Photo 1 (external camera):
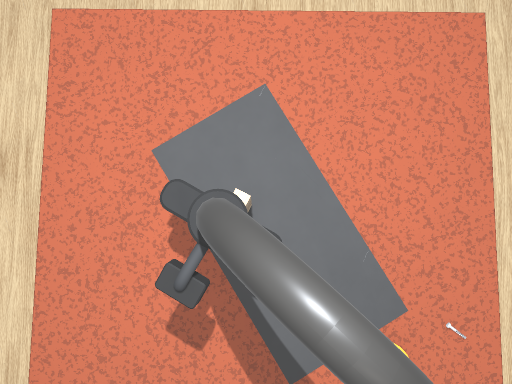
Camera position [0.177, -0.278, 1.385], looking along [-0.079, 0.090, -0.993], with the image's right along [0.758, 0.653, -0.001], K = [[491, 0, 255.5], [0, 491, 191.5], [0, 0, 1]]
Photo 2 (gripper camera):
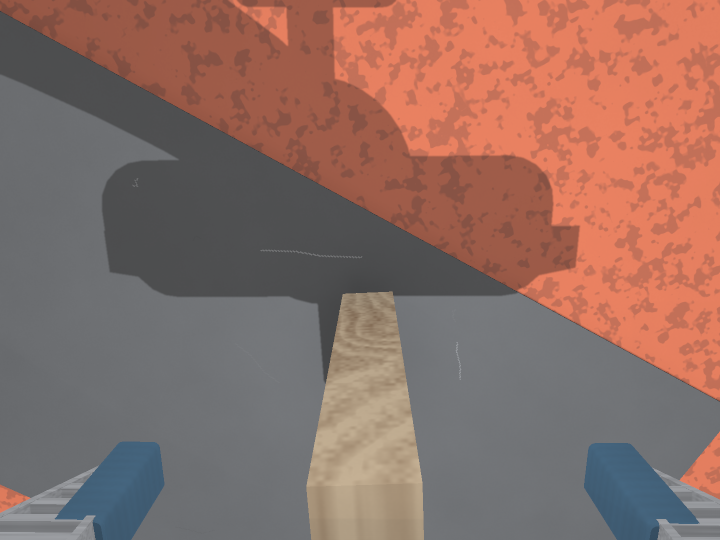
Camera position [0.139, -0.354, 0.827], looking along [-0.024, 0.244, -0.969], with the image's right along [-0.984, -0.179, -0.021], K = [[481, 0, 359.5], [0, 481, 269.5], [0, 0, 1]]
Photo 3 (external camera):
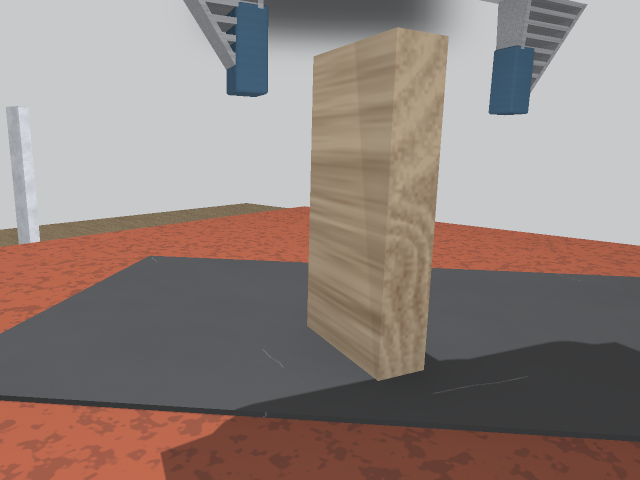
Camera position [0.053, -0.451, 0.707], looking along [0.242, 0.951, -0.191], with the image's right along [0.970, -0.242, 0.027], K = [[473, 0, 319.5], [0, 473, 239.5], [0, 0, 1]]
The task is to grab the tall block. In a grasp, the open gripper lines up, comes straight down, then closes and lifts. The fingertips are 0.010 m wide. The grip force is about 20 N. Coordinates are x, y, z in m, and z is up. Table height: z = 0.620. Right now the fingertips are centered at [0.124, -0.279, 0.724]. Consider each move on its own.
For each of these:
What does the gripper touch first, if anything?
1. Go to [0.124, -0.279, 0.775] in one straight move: Nothing
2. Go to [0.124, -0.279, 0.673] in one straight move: The tall block
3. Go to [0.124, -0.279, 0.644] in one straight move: The tall block
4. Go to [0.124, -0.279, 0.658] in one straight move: The tall block
